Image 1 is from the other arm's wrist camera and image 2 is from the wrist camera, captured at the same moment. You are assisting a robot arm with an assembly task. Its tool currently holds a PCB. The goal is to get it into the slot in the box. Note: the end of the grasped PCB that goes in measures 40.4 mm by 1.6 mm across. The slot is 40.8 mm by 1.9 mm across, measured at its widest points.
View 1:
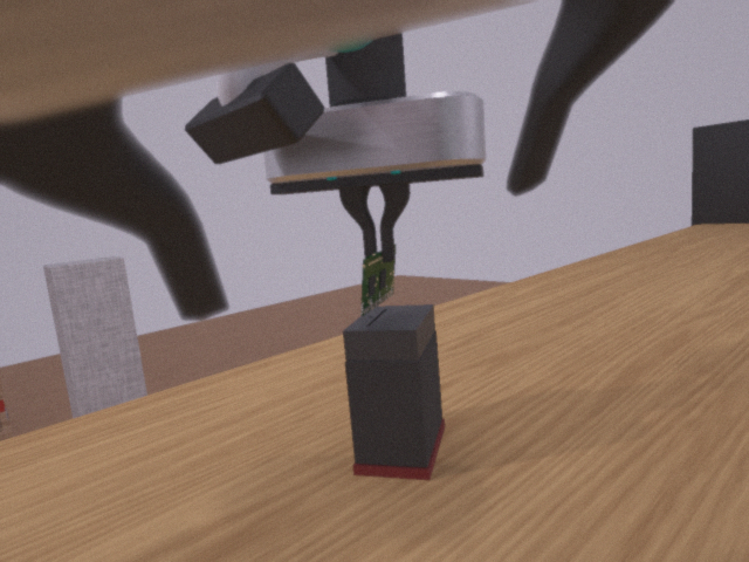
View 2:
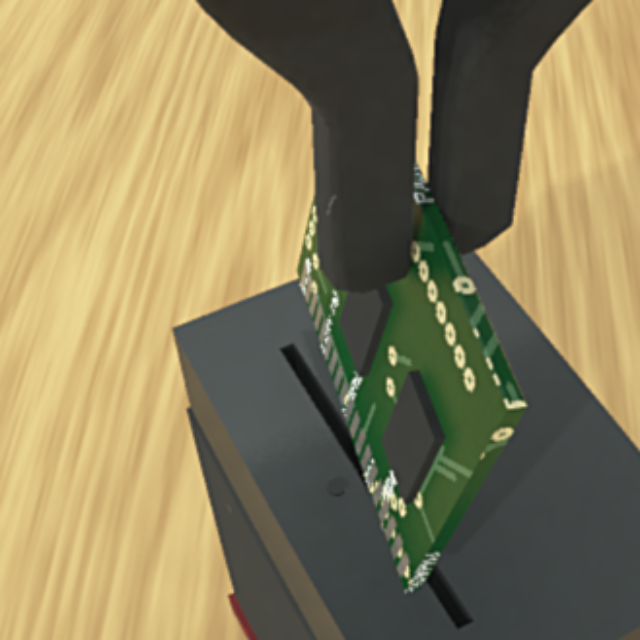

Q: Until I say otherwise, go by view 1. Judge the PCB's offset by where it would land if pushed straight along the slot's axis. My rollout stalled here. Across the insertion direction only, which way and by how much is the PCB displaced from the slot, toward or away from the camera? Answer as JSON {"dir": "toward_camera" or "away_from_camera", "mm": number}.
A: {"dir": "away_from_camera", "mm": 3.2}
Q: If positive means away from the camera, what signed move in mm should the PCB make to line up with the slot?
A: -3.2 mm
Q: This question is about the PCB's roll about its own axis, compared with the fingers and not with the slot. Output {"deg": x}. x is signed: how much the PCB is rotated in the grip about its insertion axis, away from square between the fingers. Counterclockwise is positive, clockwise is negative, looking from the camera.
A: {"deg": -11}
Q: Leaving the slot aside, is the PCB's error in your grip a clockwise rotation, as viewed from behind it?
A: Yes
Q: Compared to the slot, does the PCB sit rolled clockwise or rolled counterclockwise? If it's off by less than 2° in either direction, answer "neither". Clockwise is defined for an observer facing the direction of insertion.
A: Clockwise
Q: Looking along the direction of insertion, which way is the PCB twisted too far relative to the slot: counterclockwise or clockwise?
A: clockwise
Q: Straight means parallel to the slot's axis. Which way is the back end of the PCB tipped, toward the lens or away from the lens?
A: Toward the lens
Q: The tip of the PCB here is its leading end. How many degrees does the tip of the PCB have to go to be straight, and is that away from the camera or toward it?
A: 9°, toward the camera
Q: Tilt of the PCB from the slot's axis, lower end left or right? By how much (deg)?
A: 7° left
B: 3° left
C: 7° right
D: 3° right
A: A
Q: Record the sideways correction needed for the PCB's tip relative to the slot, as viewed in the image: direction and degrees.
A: Right, 7°
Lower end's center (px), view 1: (378, 304)
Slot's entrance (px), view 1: (377, 317)
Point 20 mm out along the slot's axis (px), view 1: (374, 282)
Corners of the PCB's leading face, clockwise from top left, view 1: (360, 315), (391, 294), (393, 295), (363, 316)
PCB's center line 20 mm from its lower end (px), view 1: (379, 271)
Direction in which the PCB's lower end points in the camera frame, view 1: [-0.04, 0.95, 0.32]
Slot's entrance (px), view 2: (367, 474)
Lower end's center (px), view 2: (352, 417)
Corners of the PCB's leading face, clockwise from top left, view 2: (296, 273), (309, 272), (419, 588), (403, 591)
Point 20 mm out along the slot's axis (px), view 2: (366, 358)
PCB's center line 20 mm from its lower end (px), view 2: (393, 295)
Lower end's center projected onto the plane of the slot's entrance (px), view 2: (353, 451)
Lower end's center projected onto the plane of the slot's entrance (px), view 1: (378, 315)
